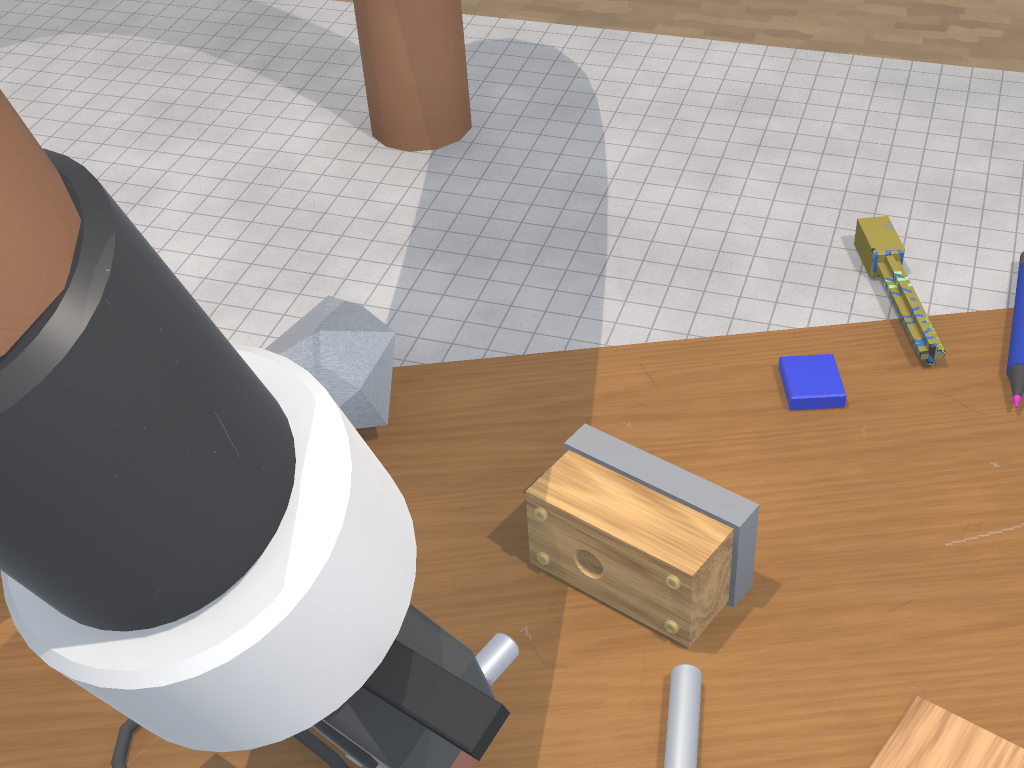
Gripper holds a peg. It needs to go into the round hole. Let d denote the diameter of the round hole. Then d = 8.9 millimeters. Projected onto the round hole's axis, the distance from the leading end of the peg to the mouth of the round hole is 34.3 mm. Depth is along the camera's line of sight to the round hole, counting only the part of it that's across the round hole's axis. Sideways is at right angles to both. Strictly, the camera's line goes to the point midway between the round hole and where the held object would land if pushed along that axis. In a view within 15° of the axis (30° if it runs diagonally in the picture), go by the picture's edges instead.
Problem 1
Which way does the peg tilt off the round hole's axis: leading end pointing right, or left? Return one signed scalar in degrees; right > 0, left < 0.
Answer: -1

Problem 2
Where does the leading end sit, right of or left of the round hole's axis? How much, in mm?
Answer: left, 0.9 mm

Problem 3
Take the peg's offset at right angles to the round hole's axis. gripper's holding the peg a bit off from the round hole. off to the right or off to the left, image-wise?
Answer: to the left

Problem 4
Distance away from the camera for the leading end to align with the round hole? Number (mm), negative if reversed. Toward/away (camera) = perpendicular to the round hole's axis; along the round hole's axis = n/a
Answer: -1.8

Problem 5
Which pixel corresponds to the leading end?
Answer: [508, 642]

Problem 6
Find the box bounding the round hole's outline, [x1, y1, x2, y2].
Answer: [575, 551, 601, 576]

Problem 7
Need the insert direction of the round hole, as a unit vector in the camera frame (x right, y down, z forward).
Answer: [0.61, -0.53, 0.58]

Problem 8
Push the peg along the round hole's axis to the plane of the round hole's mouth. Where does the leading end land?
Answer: [583, 564]

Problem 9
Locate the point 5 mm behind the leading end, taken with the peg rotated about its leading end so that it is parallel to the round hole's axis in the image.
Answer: [497, 654]
